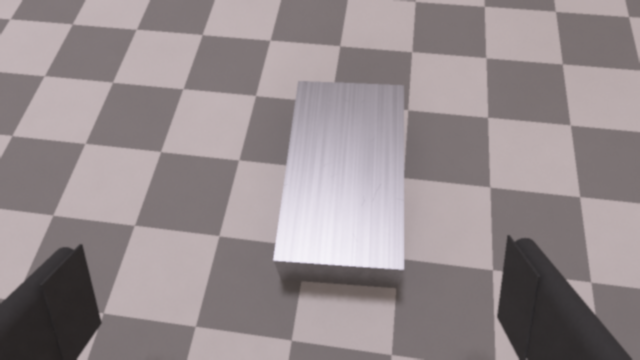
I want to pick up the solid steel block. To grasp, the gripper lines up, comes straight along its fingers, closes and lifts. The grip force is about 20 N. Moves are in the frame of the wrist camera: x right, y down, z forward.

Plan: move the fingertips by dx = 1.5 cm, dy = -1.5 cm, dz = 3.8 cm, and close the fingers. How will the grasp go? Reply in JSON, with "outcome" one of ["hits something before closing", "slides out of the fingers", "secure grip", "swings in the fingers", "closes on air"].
{"outcome": "closes on air"}
